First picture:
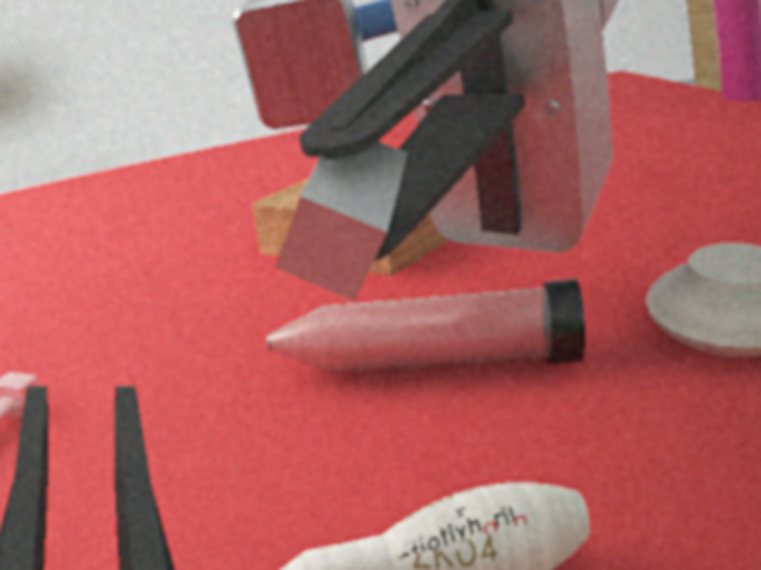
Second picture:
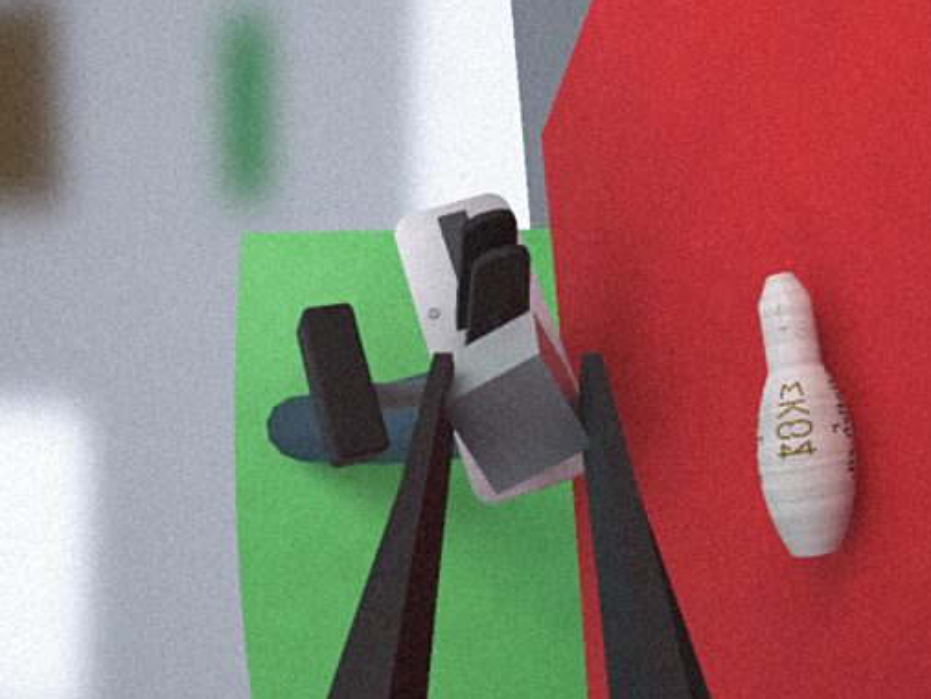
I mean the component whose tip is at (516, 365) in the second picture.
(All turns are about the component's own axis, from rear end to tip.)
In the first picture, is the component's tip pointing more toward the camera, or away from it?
toward
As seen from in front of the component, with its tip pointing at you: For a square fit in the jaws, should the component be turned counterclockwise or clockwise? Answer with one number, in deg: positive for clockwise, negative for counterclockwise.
-30
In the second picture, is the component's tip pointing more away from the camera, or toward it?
away
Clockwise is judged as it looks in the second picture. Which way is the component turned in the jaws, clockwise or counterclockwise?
counterclockwise
